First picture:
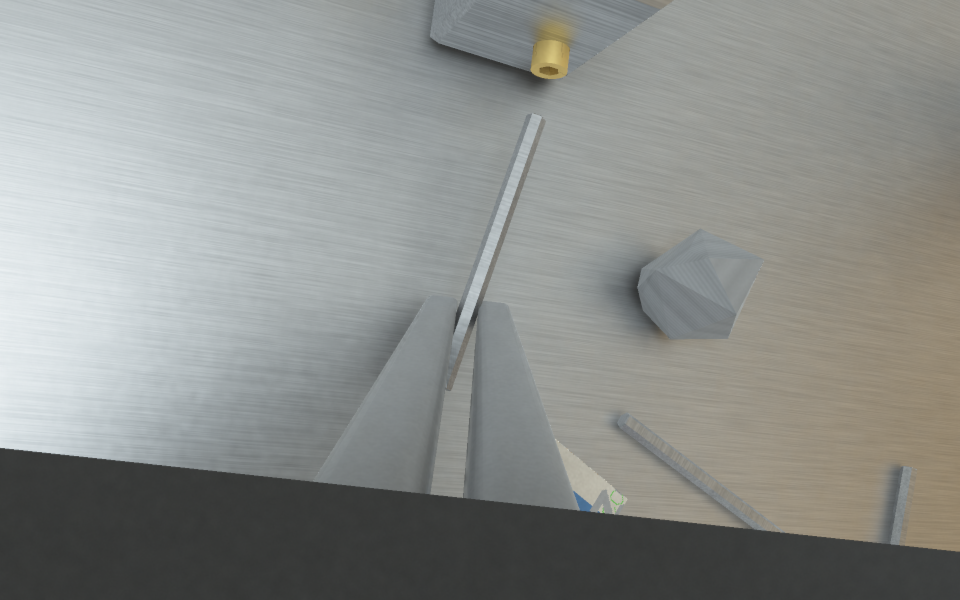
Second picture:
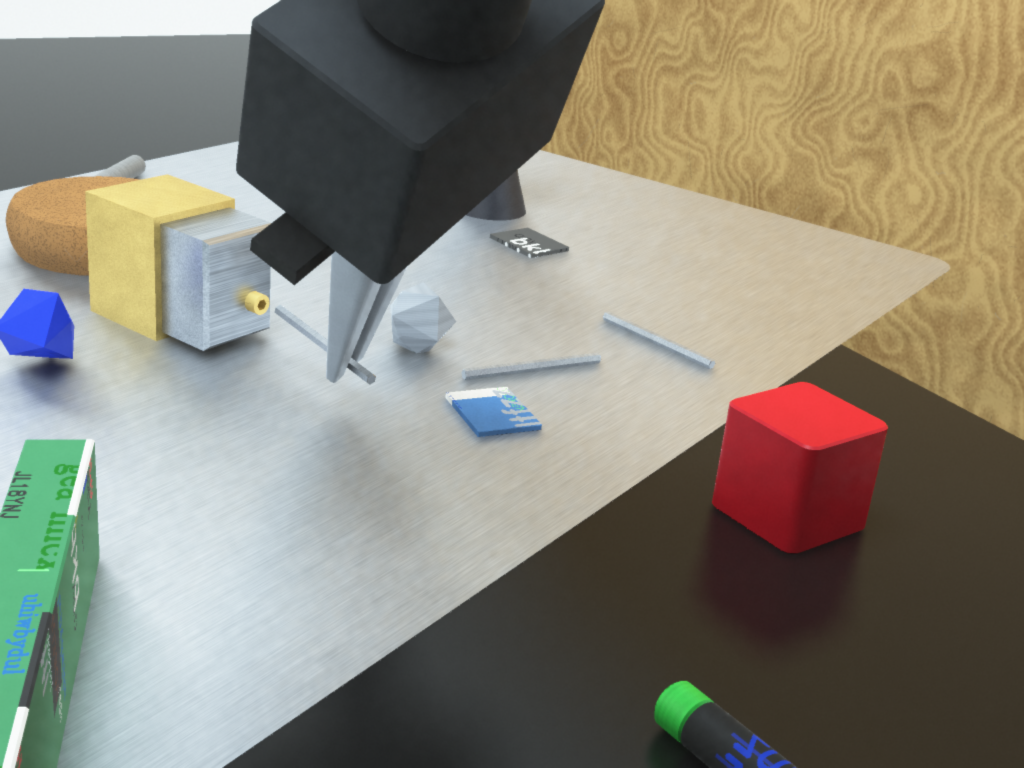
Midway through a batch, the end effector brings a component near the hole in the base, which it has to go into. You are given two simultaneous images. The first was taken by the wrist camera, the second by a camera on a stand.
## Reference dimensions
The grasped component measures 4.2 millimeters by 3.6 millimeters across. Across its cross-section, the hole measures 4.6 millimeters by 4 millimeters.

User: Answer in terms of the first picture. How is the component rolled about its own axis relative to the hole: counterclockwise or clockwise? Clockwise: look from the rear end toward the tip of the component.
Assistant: Counterclockwise
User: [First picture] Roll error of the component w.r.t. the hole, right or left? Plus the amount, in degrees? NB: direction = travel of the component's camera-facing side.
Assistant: Left, 22°
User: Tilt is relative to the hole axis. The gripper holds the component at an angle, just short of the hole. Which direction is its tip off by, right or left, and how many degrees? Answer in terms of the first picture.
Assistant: Right, 12 degrees
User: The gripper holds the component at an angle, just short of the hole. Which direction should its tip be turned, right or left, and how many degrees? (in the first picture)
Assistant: Left, 12 degrees
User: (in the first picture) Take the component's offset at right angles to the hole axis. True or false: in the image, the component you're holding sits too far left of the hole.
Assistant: True
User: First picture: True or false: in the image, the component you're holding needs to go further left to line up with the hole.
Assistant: False
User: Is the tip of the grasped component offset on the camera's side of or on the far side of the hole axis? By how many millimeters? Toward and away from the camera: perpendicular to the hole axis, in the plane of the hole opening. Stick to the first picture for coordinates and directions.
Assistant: Camera's side, 3.5 mm
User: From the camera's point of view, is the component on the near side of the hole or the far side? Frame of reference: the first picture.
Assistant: The near side.
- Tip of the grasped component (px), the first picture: [536, 116]
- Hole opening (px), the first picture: [548, 71]
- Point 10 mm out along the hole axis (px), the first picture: [543, 115]
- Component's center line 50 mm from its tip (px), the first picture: [455, 345]
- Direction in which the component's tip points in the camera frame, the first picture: [0.33, -0.93, 0.14]
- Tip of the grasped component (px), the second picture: [278, 309]
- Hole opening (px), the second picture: [261, 304]
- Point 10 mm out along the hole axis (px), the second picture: [280, 312]
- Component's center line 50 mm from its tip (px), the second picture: [356, 368]
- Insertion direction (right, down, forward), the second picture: [-0.79, -0.32, 0.52]
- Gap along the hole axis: 11.8 mm
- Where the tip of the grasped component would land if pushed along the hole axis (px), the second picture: [256, 300]
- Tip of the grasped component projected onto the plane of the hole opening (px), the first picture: [543, 63]
